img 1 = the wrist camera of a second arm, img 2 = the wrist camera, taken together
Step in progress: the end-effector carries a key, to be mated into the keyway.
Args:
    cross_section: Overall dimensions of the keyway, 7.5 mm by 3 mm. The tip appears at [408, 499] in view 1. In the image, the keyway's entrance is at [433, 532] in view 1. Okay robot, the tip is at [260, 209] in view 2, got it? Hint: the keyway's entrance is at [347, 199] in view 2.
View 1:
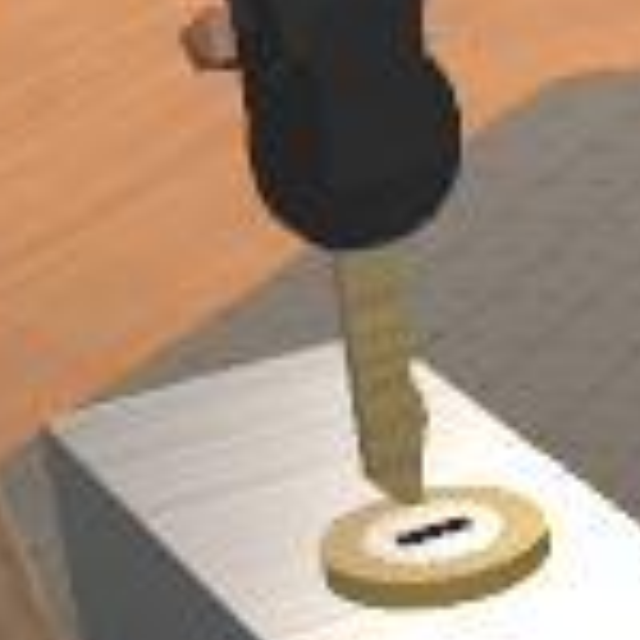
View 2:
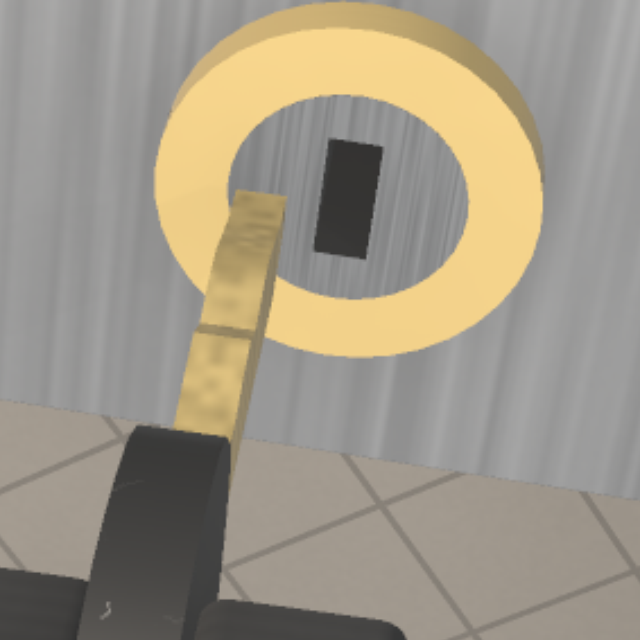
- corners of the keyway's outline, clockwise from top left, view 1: [390, 537], [463, 516], [476, 526], [402, 548]
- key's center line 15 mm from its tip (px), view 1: [386, 351]
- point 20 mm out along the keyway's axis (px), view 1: [404, 331]
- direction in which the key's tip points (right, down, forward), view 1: [0.11, 0.89, 0.44]
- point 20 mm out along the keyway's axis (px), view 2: [306, 426]
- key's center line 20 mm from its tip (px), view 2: [203, 441]
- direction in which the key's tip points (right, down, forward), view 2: [0.08, -0.48, 0.87]
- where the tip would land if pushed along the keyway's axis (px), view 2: [264, 191]
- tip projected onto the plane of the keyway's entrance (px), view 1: [411, 517]
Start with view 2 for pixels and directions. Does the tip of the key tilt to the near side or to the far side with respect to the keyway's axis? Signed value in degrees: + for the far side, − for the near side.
0
